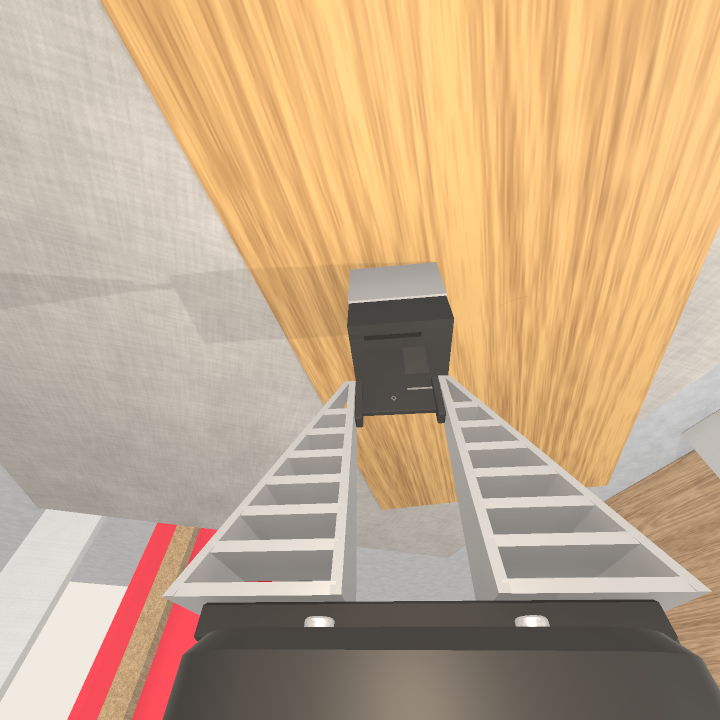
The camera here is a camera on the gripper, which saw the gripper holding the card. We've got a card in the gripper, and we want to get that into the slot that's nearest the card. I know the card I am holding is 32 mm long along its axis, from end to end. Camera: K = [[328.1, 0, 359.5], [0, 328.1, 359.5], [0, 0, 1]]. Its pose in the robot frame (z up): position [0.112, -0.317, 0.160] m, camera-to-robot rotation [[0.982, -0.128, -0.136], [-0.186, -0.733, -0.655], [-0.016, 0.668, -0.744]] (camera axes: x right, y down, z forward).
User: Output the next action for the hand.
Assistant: It's lined up and straight, so push it straight in.
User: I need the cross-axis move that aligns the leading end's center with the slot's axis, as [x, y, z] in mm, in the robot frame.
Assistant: [0.0, 0.0, 0.0]
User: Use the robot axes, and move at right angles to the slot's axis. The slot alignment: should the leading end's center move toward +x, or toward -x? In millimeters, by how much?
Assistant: 0 mm
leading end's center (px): x=393, y=349
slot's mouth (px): x=392, y=336
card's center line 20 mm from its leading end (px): x=396, y=386
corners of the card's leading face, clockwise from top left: x=363, y=349, x=424, y=345, x=424, y=349, x=364, y=353
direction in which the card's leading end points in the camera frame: [0.02, -0.67, 0.74]
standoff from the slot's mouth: 9 mm
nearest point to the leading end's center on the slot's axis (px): x=393, y=349
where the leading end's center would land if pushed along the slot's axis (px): x=392, y=336
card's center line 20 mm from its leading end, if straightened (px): x=397, y=386
